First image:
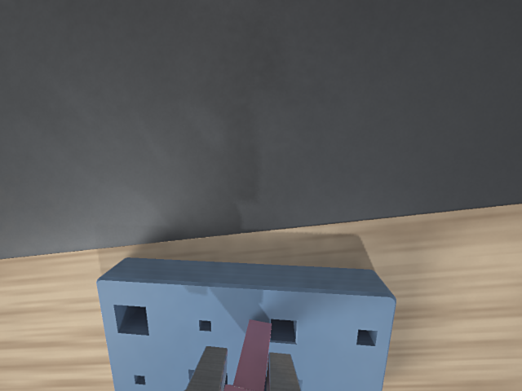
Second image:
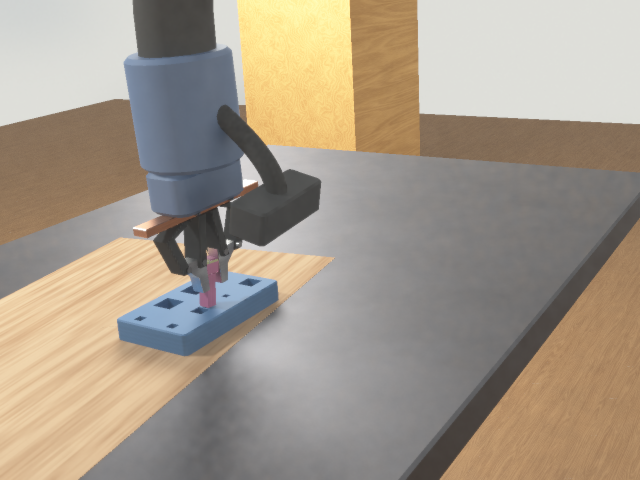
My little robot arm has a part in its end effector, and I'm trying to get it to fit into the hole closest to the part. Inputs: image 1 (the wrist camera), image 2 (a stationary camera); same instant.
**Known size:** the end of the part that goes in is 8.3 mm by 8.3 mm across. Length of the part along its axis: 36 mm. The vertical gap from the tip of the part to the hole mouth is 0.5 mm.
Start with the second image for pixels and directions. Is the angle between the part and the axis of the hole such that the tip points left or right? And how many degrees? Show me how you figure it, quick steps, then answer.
Tip at [208, 305]
20 mm back along its center line: [207, 278]
If it were straight, that would be at [205, 279]
The difference has a component of 1.9 px right
At about 1.41 px/mm, that's 1.9 / 1.41 = 1.3 mm
Its tail end leans asin(1.3 / 20) = 4° that way, so its tip points left
Answer: Left, 4 degrees

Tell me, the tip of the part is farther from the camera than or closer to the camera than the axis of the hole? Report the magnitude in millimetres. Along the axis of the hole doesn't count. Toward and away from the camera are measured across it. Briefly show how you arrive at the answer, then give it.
The second image: tip at [208, 305], hole at [200, 310]
The first image: tip at [259, 331], hole at [283, 331]
Let g be the gap along the axis, d the offset away from the second image's camera, and s the offset to the right in the second image
s ≈ 5.9 mm
In the second image it looks 3.0 mm out along the axis: 0.92 g + 0.38 d = 3.0
In the first image it looks -8.8 mm across the axis (right is positive): -0.79 d - 0.61 s = -8.8
Solving: g = 0.5 mm, d = 6.6 mm
Answer: Farther, 6.6 mm

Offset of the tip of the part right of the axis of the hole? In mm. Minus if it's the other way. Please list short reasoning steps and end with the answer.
Tip at [208, 305], hole at [200, 310]
Gap along the axis ≈ 0.5 mm
Pushed straight in, it lands at [208, 305]
Its miss has a component of 8.3 px right
Scale that way ≈ 1.41 px/mm
Offset = 8.3 / 1.41 = 5.9 mm
Answer: 5.9
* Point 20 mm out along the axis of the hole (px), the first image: [286, 389]
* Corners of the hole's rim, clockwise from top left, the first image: [270, 319], [296, 321], [295, 343], [270, 341]
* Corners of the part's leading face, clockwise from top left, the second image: [199, 305], [207, 302], [216, 304], [208, 307]
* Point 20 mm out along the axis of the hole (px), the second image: [197, 284]
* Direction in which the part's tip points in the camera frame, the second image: [0.00, 0.96, 0.27]
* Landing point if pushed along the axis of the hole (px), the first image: [259, 329]

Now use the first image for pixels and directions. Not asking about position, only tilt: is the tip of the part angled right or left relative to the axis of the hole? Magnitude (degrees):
Right, 4 degrees
